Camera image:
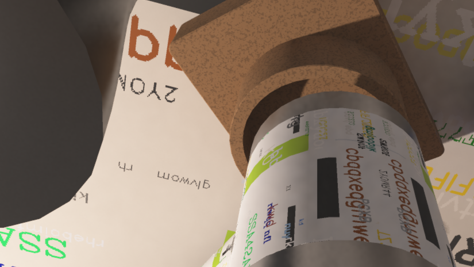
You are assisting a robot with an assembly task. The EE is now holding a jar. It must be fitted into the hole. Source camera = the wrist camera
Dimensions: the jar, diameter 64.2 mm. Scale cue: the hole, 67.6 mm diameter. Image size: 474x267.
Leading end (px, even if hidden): x=334, y=160
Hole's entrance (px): x=318, y=145
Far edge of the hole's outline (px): x=321, y=202
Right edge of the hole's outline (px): x=396, y=143
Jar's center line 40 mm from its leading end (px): x=338, y=240
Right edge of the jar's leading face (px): x=414, y=159
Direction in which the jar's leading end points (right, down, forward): [0.07, -0.54, 0.84]
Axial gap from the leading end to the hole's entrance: 25.1 mm
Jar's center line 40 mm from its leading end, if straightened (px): x=338, y=240
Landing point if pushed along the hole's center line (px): x=332, y=123
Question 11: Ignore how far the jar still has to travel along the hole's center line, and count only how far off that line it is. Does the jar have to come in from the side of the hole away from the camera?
No
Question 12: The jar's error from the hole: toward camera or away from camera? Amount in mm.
Toward camera, 11.4 mm.
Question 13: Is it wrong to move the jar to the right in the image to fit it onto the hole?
Yes
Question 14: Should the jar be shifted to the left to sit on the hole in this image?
Yes
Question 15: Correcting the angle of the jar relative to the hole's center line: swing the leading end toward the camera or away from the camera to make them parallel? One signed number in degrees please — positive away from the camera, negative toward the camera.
0.0
